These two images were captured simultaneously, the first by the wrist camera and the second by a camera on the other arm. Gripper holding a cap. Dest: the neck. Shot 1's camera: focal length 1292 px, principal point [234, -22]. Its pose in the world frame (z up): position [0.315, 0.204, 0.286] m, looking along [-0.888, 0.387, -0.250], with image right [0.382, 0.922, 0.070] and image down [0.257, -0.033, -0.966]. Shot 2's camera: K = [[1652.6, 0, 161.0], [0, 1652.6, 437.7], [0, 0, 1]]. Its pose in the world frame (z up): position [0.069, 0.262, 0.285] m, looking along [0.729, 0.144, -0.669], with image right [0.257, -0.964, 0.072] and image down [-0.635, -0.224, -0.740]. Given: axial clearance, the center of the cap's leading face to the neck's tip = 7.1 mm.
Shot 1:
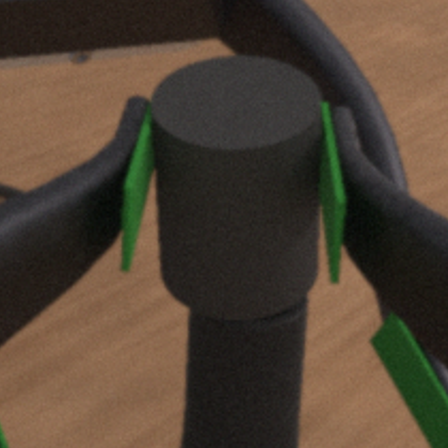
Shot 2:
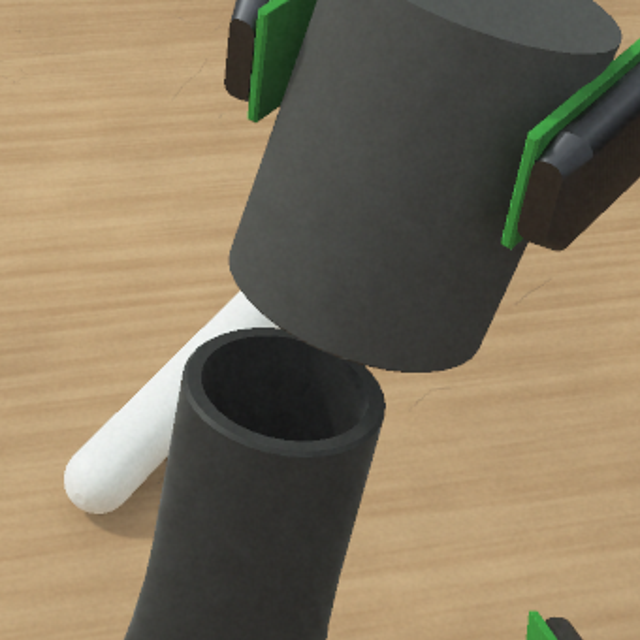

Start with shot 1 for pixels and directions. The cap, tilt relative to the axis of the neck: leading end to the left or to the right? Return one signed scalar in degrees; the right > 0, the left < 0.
4
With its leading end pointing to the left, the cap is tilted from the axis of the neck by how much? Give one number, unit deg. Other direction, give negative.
-4
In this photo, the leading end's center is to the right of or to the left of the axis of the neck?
Left
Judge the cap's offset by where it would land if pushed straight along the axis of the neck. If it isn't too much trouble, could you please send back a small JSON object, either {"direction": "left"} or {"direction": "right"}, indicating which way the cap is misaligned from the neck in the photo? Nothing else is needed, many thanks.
{"direction": "left"}
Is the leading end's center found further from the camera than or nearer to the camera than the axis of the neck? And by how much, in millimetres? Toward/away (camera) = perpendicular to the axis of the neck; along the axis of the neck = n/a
Nearer, 5.2 mm
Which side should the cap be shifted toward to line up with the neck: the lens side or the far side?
the far side
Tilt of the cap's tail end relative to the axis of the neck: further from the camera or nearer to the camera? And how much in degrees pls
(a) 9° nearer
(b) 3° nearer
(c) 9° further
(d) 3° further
a
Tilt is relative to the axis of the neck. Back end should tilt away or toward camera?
away
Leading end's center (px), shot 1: [239, 266]
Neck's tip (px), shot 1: [249, 292]
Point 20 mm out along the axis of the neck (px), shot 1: [257, 161]
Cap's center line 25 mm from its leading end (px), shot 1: [236, 106]
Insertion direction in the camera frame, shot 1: [-0.05, 0.95, 0.32]
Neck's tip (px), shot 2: [284, 386]
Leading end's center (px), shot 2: [354, 297]
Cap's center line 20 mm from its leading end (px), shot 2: [448, 64]
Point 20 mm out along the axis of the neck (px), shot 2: [334, 168]
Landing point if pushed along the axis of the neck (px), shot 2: [336, 369]
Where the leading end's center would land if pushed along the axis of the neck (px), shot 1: [236, 313]
